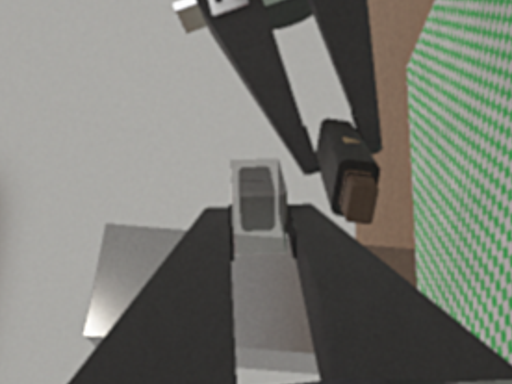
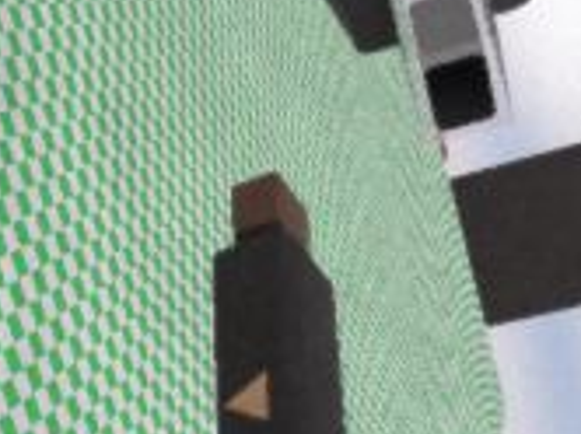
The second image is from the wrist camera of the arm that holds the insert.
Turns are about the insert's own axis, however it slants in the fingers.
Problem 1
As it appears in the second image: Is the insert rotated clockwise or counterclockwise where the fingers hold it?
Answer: counterclockwise
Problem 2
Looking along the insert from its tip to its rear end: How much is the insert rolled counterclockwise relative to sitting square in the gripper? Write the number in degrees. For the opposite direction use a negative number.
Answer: -27
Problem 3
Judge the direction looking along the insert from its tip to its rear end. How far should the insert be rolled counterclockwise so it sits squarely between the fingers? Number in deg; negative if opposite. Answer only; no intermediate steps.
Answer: 27
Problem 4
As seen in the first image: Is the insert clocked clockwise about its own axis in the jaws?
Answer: yes
